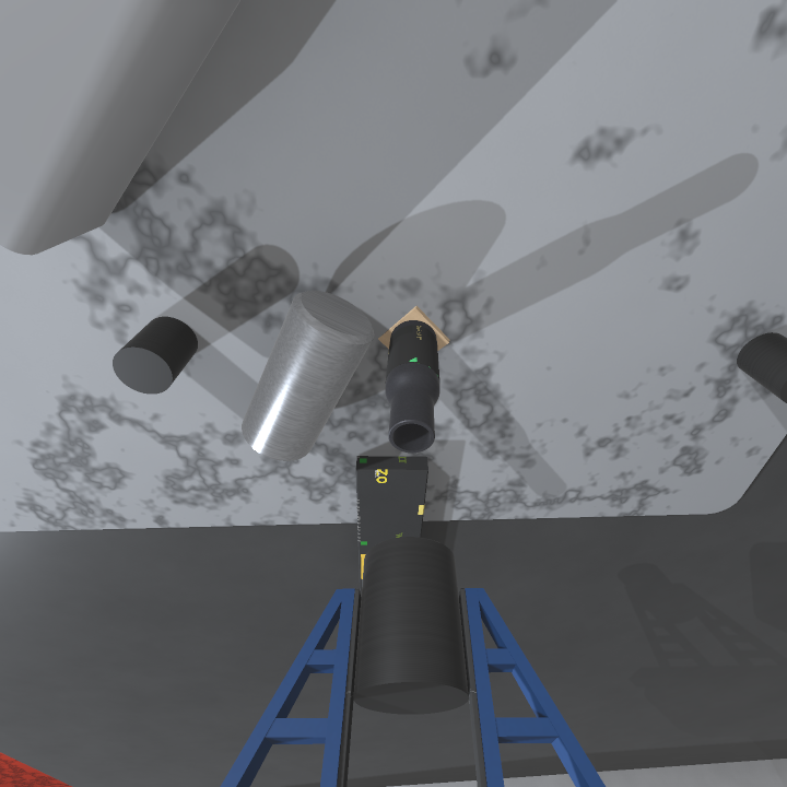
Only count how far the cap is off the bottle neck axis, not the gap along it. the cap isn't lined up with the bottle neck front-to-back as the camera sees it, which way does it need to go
back, away from the camera

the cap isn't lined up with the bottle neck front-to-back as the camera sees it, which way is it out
forward, toward the camera

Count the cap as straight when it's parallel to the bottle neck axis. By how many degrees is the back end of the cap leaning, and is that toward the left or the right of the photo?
1.6°, toward the right.

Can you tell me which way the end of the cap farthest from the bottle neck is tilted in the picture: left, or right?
Right

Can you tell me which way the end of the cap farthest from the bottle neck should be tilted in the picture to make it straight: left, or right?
Left

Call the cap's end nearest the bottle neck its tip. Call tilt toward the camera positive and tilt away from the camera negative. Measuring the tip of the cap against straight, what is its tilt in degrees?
+1.6°

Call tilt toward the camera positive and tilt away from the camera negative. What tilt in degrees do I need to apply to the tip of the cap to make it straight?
-1.6°

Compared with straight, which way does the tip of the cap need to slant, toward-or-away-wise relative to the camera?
Away from the camera
